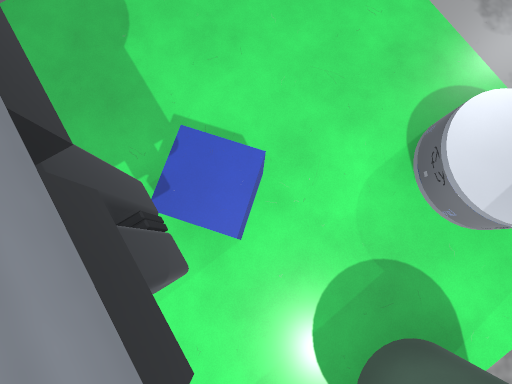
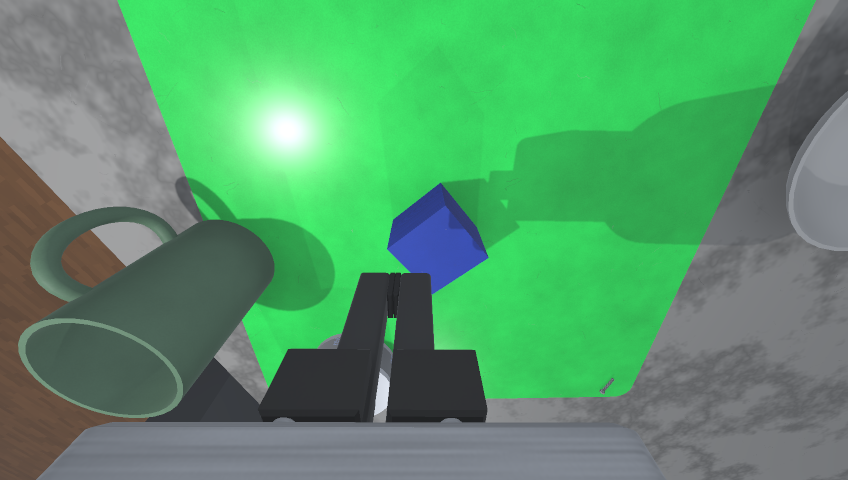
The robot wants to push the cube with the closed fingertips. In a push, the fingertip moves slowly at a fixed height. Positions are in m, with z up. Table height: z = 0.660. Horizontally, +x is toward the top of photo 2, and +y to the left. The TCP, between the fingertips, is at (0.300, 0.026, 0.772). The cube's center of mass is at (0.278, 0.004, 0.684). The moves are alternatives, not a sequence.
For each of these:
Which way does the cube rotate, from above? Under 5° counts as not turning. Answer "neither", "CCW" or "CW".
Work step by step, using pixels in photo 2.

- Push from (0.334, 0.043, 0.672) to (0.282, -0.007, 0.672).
Center of mass: (436, 237)
Path: (380, 155) to (449, 224)
Looking along the push, its line passes 0.011 m left of the center of mass.
Pushing on the left turns it clockwise.
Answer: CW

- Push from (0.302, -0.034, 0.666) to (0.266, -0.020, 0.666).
Center of mass: (436, 237)
Path: (486, 196) to (464, 239)
Looking along the push, its line passes 0.027 m left of the center of mass.
Pushing on the left turns it clockwise.
Answer: CW

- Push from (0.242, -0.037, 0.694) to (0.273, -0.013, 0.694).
Center of mass: (436, 237)
Path: (490, 283) to (460, 249)
Looking along the push, its line passes 0.010 m right of the center of mass.
Pushing on the right turns it counterclockwise.
Answer: CCW

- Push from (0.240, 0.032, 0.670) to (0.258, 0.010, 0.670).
Center of mass: (436, 237)
Path: (401, 269) to (427, 251)
Looking along the push, its line passes 0.011 m right of the center of mass.
Pushing on the right turns it counterclockwise.
Answer: CCW

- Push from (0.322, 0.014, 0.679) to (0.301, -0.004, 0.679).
Center of mass: (436, 237)
Path: (423, 175) to (447, 204)
Looking along the push, its line passes 0.021 m left of the center of mass.
Pushing on the left turns it clockwise.
Answer: CW
